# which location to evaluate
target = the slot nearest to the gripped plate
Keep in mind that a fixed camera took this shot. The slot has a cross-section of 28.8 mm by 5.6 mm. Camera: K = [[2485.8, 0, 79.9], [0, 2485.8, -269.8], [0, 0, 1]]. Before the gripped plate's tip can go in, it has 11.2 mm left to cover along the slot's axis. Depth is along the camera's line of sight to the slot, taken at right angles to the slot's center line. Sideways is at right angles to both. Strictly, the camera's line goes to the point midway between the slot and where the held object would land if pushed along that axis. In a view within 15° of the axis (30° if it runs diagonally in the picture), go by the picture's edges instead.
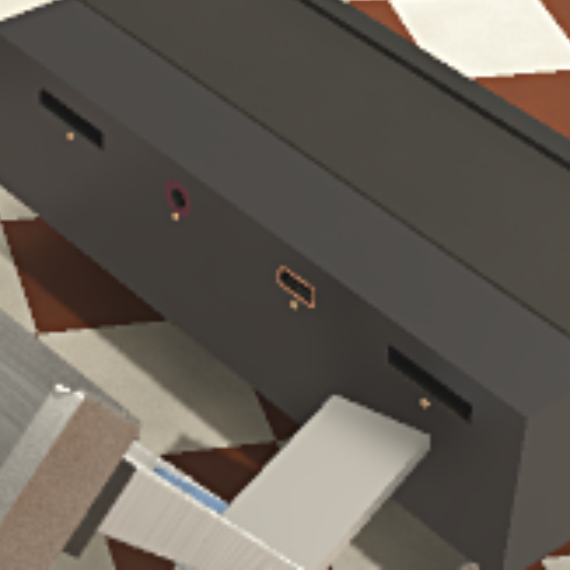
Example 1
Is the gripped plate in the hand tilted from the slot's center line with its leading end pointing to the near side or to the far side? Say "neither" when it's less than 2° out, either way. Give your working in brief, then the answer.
If it were straight, the gripped plate would be seen about 54° from end-on
It's seen about 44° from end-on
Its rear end leans 54 - 44 = 10° to the near side, so its leading end points to the far side
=> far side

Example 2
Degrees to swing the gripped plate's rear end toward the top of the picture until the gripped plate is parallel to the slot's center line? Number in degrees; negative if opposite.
13

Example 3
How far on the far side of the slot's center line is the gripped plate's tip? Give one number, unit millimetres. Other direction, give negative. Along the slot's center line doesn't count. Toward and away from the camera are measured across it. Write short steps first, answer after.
Leading end at [381, 421], slot at [427, 383]
Gap along the axis ≈ 11.2 mm
Pushed straight in, it lands at [413, 403]
Its miss has a component of 22.2 px to the far side
Scale that way ≈ 2.42 px/mm
Offset = 22.2 / 2.42 = 9.2 mm
=> 9.2

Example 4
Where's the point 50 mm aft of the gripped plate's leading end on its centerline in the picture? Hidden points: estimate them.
[281, 531]

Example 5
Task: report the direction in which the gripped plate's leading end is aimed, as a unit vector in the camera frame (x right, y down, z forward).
[0.56, -0.31, 0.77]

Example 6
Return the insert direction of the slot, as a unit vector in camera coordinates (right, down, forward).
[0.78, -0.23, 0.59]

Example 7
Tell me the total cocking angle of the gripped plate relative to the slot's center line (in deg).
17°
